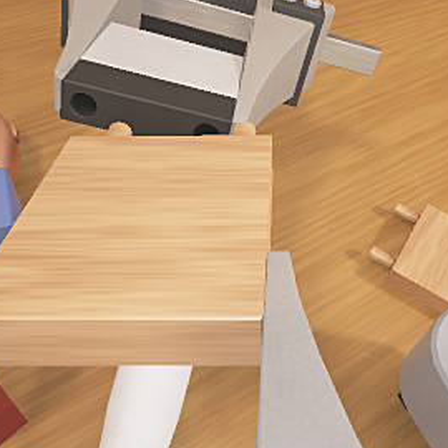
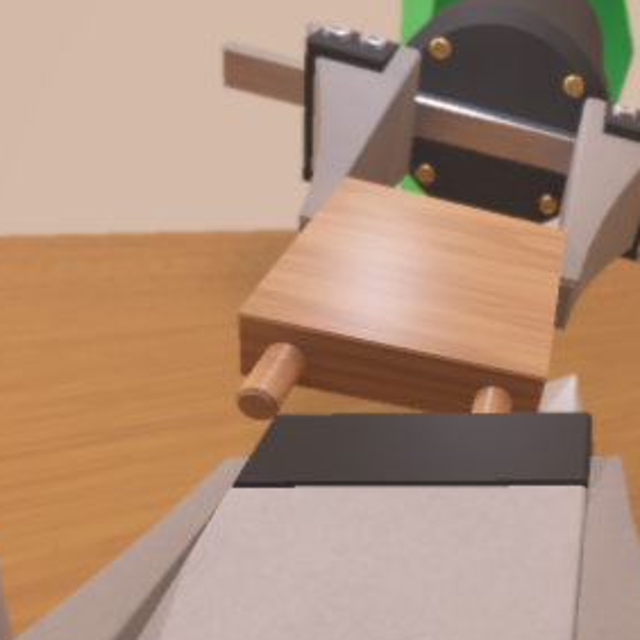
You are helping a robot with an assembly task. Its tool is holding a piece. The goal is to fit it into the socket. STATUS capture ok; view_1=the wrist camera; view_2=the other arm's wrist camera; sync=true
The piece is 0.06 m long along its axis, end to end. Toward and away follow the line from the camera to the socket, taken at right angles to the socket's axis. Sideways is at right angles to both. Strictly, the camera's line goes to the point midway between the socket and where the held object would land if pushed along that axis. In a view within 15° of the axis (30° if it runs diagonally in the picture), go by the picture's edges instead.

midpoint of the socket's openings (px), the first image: [145, 120]
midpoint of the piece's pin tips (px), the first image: [182, 130]
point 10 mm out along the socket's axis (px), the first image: [135, 142]
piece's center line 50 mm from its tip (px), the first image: [132, 290]
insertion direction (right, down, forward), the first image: [0.02, -0.59, 0.81]
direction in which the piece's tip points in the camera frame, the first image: [0.01, -0.59, 0.81]
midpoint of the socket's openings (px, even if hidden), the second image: [439, 443]
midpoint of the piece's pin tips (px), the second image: [371, 429]
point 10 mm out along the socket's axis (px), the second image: [454, 395]
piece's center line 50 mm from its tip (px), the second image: [445, 252]
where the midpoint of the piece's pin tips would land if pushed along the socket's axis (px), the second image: [367, 438]
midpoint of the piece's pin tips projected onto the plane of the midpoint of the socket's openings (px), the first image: [184, 126]
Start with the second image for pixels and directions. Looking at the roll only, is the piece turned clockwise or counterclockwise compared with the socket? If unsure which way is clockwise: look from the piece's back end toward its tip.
counterclockwise
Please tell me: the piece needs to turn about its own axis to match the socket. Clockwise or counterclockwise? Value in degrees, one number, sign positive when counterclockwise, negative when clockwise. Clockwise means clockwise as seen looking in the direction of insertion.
-16
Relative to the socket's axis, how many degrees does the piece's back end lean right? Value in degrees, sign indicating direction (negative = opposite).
-1
